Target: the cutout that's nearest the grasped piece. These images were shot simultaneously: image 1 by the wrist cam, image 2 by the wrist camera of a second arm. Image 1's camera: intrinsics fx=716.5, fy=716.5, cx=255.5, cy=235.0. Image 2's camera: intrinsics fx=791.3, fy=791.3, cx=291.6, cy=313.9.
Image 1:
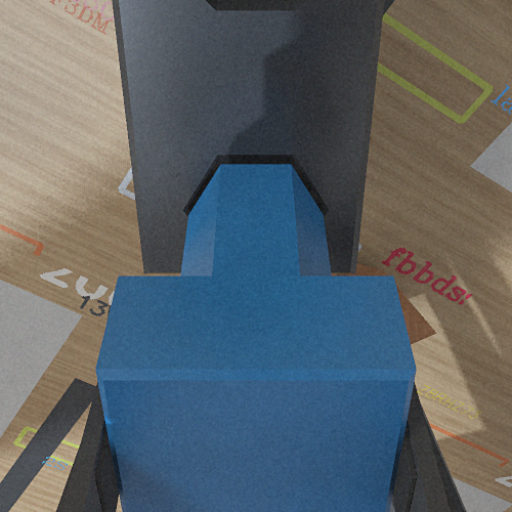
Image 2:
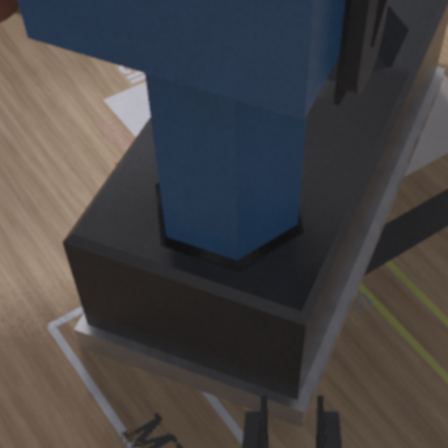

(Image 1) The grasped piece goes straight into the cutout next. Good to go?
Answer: Yes. It's lined up and straight, so slide it straight in.
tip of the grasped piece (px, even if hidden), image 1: (255, 211)
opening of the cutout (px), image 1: (255, 210)
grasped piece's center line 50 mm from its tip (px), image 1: (255, 385)
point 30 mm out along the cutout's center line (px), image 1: (255, 301)
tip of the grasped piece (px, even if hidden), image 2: (228, 205)
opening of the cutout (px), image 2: (228, 207)
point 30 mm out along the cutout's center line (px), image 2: (225, 88)
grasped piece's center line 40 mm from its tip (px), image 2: (223, 33)
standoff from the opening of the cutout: 0.7 mm
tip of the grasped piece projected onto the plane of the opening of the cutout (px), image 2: (228, 207)
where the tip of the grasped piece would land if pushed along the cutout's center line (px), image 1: (255, 210)
